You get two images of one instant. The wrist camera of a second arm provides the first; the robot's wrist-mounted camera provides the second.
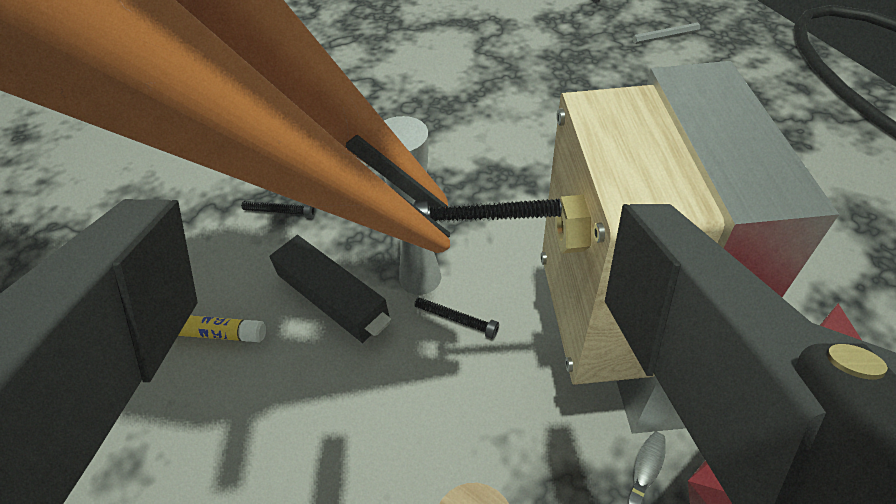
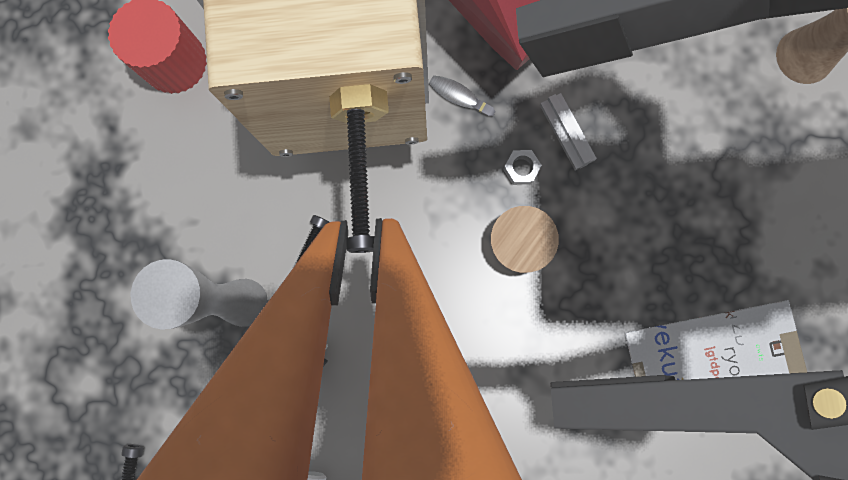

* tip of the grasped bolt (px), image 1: [560, 207]
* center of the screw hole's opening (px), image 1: [560, 225]
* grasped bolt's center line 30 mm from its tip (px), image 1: [444, 214]
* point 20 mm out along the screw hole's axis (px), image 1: [485, 232]
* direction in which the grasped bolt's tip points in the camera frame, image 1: [1.00, -0.05, 0.00]
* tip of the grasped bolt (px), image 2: [355, 110]
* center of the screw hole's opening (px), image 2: [359, 116]
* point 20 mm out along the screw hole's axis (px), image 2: [366, 187]
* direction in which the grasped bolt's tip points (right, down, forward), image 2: [-0.06, -0.99, 0.13]
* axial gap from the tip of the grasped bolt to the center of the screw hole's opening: 0.5 mm
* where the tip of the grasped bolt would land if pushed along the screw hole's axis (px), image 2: [355, 109]
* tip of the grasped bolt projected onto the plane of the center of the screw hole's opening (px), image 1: [562, 207]

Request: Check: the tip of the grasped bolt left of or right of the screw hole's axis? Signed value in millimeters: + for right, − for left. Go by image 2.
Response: -1.1

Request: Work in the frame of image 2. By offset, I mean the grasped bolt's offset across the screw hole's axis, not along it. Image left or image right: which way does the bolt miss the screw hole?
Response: Image left

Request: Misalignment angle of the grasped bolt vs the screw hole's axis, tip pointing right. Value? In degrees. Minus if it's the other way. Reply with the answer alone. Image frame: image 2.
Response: 2

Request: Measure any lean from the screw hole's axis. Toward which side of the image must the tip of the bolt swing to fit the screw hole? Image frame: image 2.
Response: Left

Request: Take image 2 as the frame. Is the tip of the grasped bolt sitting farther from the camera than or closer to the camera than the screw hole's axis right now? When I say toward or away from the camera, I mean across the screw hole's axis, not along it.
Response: closer

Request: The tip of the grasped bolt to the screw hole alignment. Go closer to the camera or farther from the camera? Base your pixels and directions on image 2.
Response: farther
